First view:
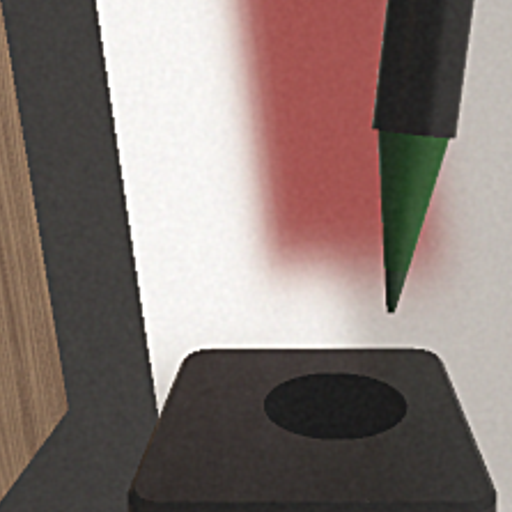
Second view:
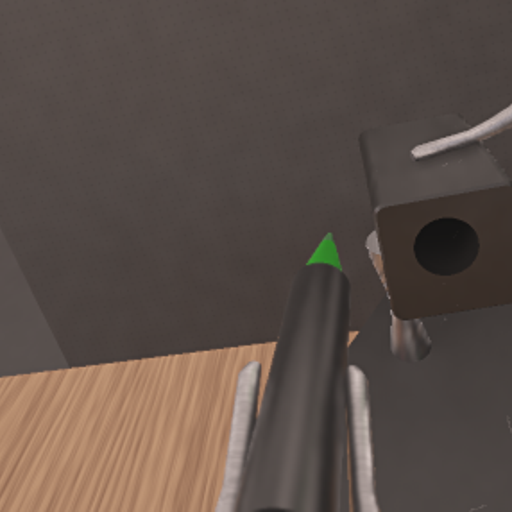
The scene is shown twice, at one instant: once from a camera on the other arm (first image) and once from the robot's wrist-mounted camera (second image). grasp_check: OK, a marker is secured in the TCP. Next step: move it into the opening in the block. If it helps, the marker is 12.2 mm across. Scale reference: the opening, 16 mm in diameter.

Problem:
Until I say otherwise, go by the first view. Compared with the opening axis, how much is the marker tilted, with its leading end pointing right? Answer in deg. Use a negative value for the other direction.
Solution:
-6

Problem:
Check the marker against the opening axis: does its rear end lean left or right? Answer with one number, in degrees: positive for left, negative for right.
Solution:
-6
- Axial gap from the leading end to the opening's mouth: 0.5 mm

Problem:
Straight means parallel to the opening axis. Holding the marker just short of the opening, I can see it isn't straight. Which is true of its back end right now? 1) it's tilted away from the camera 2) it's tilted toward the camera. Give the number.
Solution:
1

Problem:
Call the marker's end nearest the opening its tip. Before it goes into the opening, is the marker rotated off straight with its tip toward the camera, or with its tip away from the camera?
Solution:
It's rotated with its tip toward the camera.
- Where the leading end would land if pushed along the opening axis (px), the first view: (390, 316)
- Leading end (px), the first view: (390, 312)
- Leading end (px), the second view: (329, 235)

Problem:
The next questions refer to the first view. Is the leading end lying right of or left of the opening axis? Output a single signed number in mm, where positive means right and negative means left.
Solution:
6.9

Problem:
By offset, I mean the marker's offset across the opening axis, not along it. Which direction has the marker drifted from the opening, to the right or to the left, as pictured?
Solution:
It has drifted to the right.
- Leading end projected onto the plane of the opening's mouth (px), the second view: (329, 233)
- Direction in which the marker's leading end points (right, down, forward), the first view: [-0.11, 0.99, 0.12]
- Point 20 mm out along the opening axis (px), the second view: (466, 296)

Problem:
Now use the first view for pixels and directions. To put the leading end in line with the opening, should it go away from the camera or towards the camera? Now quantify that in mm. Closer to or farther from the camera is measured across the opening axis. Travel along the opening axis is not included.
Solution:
Towards, 28.1 mm

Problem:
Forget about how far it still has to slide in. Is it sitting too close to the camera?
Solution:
No
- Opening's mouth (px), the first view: (335, 403)
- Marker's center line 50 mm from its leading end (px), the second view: (309, 365)
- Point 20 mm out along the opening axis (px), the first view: (336, 229)
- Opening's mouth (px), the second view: (446, 247)

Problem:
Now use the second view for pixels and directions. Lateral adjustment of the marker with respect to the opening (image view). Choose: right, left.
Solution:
Right

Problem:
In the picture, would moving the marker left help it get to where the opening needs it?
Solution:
No

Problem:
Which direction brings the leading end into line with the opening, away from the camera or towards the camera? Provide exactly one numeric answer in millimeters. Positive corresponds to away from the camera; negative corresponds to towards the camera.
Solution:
9.7

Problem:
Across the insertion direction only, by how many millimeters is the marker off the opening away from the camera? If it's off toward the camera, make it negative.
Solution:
-9.7 mm
